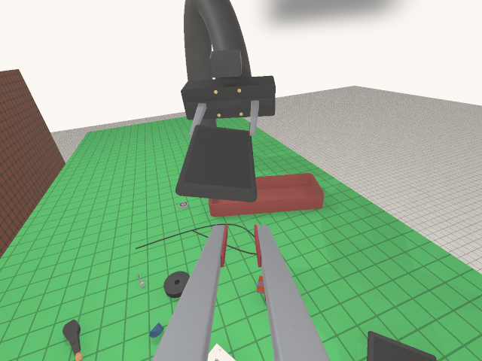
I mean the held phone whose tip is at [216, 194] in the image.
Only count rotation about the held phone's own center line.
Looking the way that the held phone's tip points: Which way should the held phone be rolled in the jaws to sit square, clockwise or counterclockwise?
Clockwise
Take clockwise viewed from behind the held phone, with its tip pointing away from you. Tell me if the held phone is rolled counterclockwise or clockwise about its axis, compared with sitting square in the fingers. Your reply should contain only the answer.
Counterclockwise
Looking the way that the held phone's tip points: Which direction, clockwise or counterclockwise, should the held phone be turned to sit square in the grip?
Clockwise
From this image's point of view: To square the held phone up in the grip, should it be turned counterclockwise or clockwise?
Counterclockwise
